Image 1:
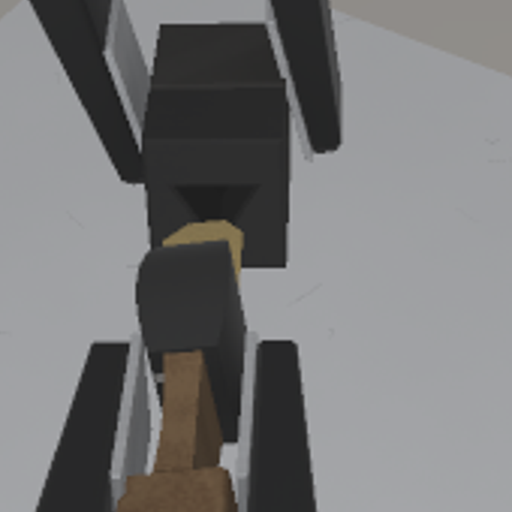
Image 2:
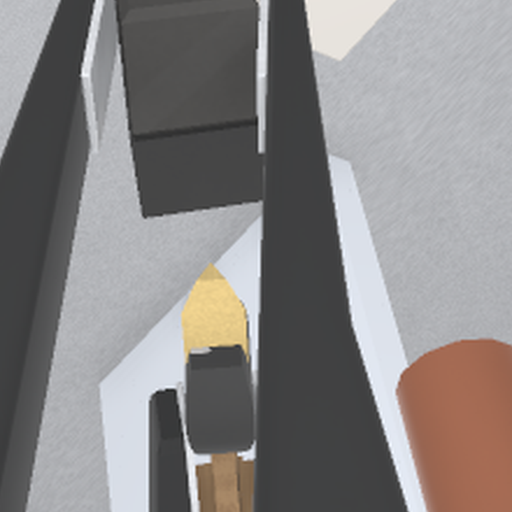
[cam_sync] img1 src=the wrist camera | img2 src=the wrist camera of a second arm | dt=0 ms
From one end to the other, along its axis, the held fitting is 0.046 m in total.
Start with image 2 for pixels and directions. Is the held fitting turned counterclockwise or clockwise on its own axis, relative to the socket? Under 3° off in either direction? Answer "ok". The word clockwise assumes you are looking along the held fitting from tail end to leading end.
Counterclockwise
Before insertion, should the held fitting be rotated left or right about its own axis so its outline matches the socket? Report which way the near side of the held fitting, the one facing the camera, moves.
Right
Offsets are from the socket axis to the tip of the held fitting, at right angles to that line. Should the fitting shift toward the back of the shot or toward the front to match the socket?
Toward the back
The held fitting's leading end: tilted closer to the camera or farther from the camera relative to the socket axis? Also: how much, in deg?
Closer, 3°
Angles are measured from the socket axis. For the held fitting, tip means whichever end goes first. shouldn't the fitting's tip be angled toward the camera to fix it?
no
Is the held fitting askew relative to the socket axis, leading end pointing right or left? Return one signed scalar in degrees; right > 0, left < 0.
0
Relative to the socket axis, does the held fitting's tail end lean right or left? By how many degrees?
0°
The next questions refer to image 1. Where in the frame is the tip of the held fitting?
x=208, y=230
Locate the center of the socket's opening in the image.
x=215, y=207
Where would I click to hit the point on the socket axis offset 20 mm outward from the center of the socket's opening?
x=202, y=335
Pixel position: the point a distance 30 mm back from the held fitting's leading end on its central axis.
x=188, y=467
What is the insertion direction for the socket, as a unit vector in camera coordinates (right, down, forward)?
[0.03, -0.63, 0.78]
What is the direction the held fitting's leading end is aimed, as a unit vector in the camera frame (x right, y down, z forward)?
[0.02, -0.66, 0.75]
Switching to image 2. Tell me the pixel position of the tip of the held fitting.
x=210, y=274
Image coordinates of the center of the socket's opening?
x=197, y=171
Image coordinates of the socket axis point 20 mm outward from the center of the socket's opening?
x=208, y=314
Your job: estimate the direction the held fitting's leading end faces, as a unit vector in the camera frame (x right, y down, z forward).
[-0.02, -0.85, -0.52]
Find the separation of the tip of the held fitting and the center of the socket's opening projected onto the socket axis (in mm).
11 mm
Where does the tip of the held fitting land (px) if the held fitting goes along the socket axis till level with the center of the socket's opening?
x=204, y=195
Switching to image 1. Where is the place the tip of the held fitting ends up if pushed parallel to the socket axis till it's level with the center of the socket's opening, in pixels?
x=215, y=167
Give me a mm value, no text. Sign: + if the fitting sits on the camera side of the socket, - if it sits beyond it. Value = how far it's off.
4
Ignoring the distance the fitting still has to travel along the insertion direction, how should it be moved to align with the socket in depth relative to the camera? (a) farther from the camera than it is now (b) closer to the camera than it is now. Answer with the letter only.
a
